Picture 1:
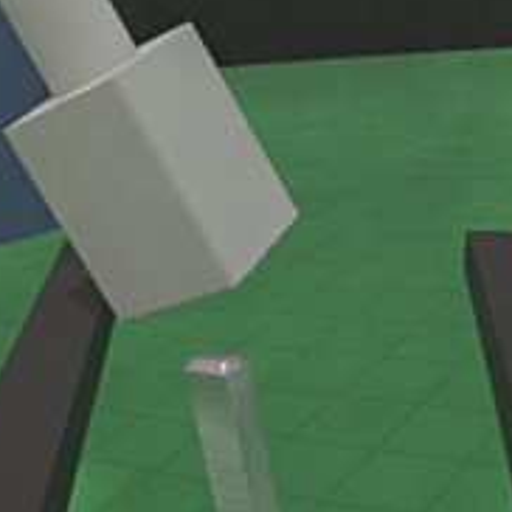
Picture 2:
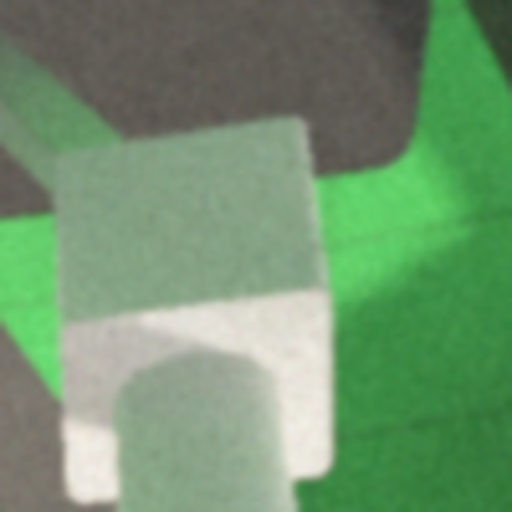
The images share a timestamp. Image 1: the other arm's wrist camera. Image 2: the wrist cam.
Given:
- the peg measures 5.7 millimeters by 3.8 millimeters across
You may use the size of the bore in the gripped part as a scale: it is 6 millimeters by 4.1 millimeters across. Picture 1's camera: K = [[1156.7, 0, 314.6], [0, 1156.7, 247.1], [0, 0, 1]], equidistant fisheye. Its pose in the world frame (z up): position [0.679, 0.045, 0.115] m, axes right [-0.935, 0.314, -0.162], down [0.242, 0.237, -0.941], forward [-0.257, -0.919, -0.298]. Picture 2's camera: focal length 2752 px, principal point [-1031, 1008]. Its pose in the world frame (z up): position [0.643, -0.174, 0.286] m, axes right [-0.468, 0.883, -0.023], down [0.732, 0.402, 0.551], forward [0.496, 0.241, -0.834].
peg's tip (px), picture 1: [214, 356]
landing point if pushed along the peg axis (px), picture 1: [224, 339]
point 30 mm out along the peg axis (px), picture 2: [310, 374]
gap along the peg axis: 8.1 mm
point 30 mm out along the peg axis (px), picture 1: [156, 70]
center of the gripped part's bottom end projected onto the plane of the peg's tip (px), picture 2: [142, 190]
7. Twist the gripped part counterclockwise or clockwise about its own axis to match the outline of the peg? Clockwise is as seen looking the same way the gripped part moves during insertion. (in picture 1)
clockwise
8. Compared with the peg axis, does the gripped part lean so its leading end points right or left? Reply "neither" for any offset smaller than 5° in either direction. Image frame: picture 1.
right
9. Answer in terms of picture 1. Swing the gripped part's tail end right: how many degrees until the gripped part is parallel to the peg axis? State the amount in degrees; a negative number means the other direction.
19
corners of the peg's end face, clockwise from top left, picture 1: [185, 360], [205, 347], [243, 352], [223, 365]
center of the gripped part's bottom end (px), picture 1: [210, 268]
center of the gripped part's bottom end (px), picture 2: [178, 223]
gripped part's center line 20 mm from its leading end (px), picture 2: [192, 373]
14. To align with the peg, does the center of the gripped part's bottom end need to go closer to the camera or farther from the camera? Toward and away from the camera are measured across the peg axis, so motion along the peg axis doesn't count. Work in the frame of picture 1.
closer
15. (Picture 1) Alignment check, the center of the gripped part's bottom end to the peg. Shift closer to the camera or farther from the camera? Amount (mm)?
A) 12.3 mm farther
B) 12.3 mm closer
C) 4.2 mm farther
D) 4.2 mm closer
D
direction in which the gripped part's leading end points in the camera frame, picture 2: [0.24, -0.72, 0.66]
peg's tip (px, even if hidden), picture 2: [163, 237]
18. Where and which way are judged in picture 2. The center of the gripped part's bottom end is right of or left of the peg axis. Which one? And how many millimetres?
2.4 mm left
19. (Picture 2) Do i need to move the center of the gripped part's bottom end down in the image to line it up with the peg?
yes
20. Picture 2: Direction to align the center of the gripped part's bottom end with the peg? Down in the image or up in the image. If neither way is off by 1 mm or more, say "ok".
down
